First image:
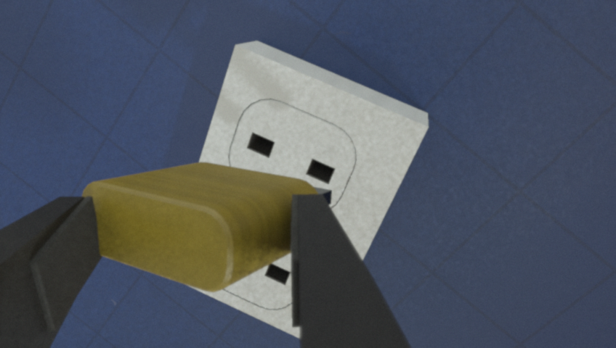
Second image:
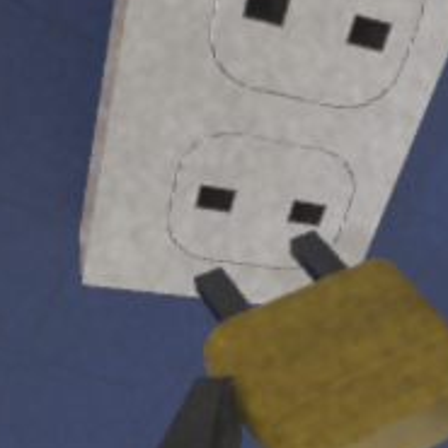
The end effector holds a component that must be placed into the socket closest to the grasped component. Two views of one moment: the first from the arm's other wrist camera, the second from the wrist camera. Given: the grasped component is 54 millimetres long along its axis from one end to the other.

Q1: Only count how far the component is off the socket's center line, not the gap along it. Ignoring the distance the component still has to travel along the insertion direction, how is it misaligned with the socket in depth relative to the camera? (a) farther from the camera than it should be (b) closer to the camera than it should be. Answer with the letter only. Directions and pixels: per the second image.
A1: b
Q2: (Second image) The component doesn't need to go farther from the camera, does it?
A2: Yes, it does.
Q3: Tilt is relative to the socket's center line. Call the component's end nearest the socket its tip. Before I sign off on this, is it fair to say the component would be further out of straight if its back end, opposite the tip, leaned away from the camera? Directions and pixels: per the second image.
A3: Yes
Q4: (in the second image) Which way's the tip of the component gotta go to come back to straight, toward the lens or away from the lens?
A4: Away
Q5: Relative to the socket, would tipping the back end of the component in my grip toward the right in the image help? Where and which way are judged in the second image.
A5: No
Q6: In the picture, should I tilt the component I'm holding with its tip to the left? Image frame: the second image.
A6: No
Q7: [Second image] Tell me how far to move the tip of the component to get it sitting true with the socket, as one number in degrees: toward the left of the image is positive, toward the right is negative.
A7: -16°
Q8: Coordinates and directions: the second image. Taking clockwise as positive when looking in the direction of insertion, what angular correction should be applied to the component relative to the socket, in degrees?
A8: 21°
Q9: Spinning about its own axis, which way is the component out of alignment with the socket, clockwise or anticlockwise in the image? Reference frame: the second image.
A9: It's out anticlockwise.
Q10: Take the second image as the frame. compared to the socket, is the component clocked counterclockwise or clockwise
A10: counterclockwise
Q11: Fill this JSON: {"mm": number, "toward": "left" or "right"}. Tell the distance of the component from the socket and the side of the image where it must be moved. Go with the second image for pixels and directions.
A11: {"mm": 5, "toward": "right"}
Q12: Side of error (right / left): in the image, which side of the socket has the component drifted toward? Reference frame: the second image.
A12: Left
